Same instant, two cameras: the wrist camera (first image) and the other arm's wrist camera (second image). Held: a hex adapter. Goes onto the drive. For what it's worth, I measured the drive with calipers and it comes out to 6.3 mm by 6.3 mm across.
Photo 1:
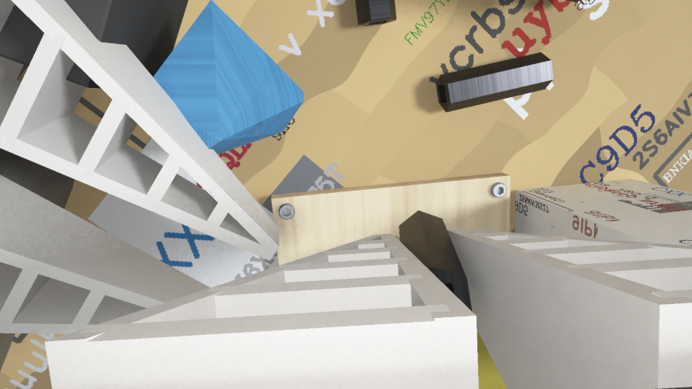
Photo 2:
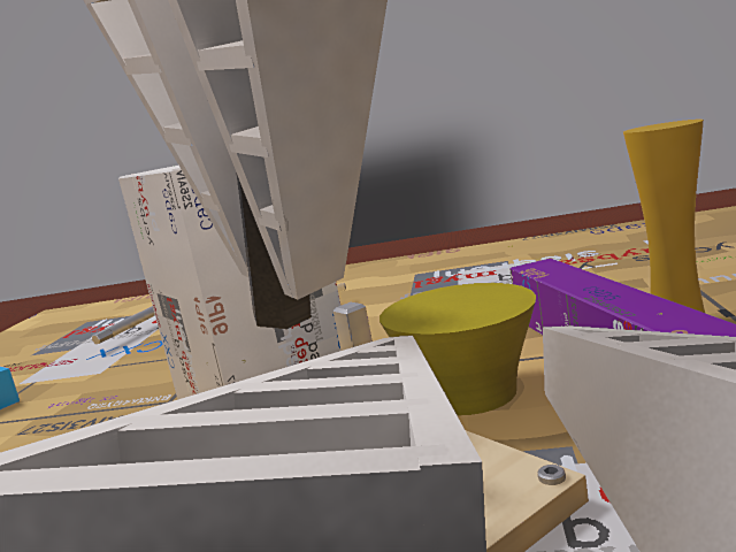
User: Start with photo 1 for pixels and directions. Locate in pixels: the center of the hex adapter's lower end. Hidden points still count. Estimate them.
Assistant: (422, 233)
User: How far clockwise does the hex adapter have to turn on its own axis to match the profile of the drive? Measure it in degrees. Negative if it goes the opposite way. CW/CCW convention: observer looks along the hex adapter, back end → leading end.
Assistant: 8
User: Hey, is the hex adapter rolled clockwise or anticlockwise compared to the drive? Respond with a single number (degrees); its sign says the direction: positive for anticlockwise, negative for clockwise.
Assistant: 8
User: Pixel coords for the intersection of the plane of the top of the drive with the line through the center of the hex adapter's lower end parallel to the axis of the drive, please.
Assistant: (418, 229)
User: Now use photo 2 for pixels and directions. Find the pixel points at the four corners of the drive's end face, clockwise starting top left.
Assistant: (334, 307), (351, 301), (363, 303), (346, 310)
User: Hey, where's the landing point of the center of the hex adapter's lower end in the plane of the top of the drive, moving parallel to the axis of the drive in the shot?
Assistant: (285, 331)
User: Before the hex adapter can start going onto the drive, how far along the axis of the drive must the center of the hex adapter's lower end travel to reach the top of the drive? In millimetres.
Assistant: 3.9 mm
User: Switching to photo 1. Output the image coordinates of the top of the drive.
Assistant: (424, 289)
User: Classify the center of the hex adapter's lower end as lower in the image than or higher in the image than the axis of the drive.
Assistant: higher
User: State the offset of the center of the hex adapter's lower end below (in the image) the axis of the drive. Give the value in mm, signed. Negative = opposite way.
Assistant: -19.5
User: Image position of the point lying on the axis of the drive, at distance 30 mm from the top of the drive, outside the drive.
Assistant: (462, 340)
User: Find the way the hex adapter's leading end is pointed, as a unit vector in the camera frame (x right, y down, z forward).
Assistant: [0.09, -0.23, 0.97]
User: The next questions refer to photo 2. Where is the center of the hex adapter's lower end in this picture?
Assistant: (282, 315)
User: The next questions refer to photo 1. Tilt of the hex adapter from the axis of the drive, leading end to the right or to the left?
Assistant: right
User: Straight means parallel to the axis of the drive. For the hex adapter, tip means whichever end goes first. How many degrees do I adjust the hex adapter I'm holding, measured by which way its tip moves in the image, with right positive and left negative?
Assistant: -13°
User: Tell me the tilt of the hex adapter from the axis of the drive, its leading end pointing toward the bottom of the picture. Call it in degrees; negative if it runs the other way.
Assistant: -1
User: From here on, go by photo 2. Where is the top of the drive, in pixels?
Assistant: (348, 305)
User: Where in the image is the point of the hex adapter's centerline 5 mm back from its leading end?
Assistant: (280, 296)
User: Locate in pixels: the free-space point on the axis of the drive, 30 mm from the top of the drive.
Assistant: (325, 189)
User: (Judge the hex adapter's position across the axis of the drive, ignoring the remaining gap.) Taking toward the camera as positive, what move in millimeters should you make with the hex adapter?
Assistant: -10.9 mm
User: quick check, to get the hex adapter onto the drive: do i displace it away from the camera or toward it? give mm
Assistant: away from the camera, 10.9 mm
